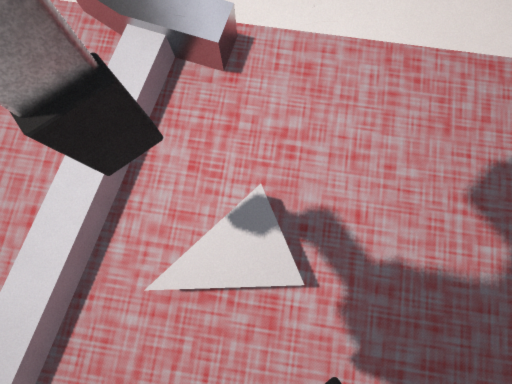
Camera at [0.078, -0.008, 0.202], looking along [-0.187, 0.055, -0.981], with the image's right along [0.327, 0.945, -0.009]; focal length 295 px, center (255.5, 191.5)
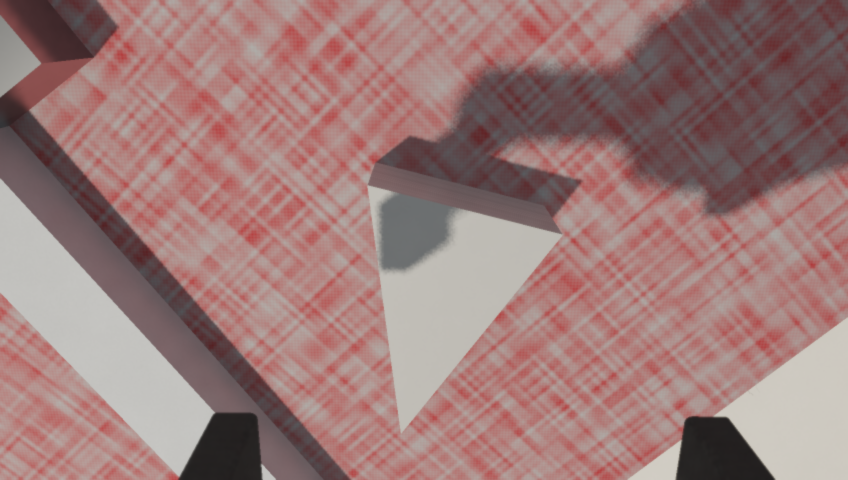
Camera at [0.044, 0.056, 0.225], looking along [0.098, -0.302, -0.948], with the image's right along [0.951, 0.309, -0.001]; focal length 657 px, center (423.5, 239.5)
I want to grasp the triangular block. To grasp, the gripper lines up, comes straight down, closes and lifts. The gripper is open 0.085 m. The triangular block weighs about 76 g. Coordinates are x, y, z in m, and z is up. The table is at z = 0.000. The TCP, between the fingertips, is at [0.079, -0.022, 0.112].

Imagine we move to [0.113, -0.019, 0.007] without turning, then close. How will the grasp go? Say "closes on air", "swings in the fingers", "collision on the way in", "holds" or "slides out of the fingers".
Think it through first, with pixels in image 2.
Open fingertips: [423, 288] and [659, 290]
Their height above the table: 0.007 m
Way in: a finger hits the triangular block at [420, 291].
Answer: collision on the way in

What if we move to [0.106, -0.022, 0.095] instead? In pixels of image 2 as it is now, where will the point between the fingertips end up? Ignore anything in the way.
[572, 442]

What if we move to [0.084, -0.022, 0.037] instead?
[469, 311]

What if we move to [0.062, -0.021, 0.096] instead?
[392, 388]

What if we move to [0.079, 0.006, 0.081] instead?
[500, 281]
